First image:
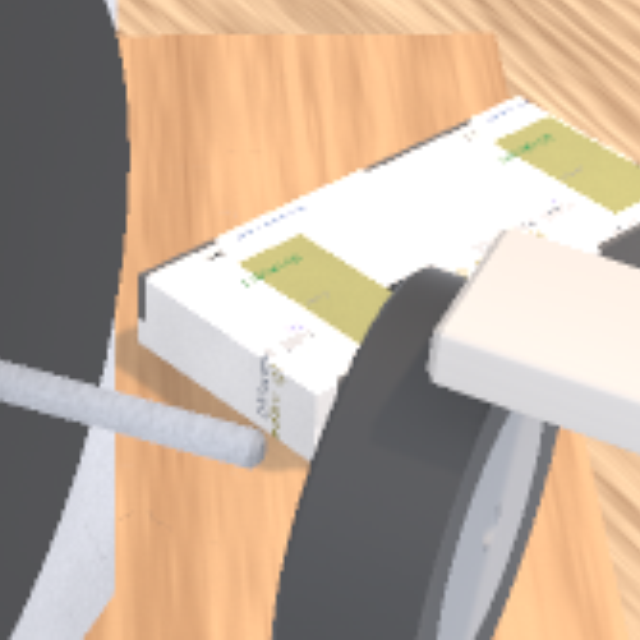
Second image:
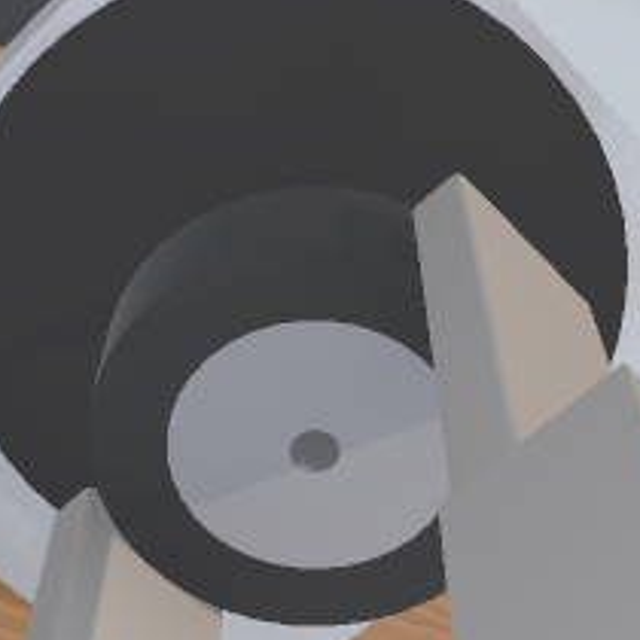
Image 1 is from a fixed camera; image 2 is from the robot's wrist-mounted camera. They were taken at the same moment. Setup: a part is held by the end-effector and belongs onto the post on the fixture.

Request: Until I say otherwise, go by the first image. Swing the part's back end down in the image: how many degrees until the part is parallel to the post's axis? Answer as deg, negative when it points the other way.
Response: -4.2
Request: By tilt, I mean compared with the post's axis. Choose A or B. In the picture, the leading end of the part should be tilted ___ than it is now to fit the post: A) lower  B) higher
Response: A
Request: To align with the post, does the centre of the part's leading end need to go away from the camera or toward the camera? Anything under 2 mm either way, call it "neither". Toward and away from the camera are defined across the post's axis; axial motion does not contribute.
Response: away
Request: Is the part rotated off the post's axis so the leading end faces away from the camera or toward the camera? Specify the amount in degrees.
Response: toward, 3.1 deg
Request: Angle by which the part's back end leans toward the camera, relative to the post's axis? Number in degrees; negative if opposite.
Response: -3.1
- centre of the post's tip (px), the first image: (262, 451)
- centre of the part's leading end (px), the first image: (357, 480)
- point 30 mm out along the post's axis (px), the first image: (511, 519)
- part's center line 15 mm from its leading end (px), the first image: (482, 525)
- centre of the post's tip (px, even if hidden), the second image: (314, 358)
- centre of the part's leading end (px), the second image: (315, 378)
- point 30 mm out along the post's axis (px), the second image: (331, 478)
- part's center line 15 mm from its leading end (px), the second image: (314, 446)
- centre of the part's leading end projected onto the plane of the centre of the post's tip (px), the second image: (309, 332)
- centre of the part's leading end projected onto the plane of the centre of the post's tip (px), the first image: (252, 452)
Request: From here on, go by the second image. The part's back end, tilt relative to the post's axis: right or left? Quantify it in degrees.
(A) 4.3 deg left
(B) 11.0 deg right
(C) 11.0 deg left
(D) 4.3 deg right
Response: A
